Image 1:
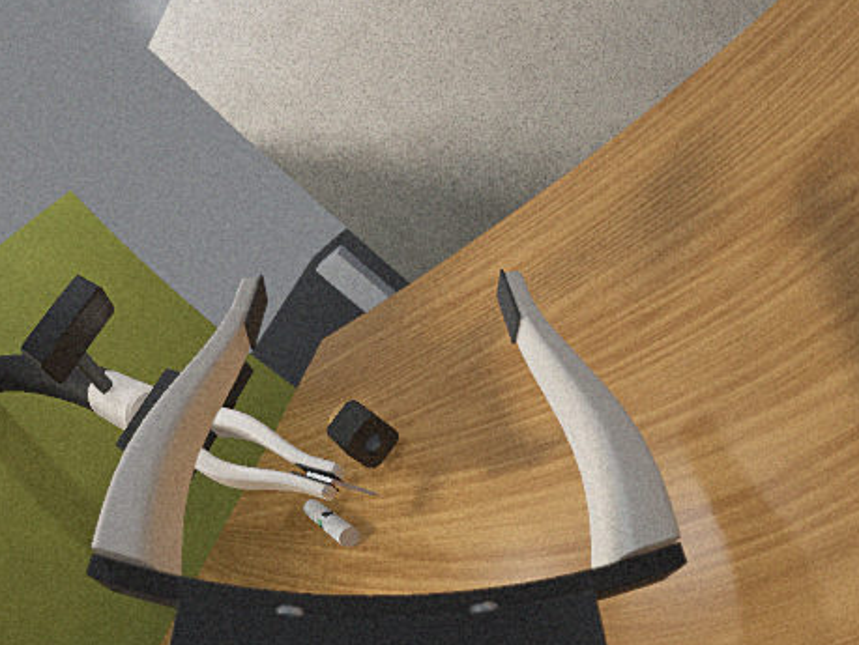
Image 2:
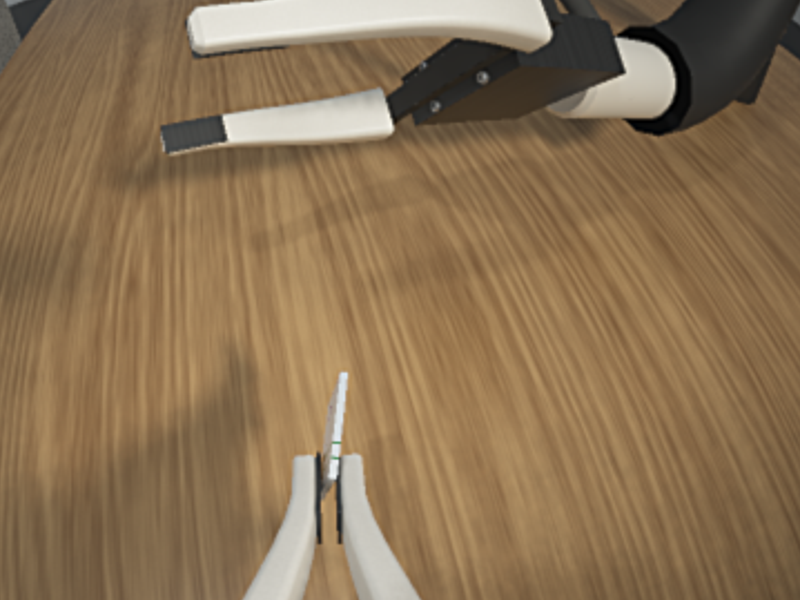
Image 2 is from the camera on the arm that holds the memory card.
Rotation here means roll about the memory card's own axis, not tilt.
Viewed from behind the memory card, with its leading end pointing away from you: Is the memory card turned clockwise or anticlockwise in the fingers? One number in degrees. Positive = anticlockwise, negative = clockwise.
-9
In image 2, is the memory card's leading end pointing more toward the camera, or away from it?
away
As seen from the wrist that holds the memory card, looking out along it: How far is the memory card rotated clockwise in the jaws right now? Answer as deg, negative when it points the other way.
9
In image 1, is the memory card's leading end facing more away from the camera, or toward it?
toward
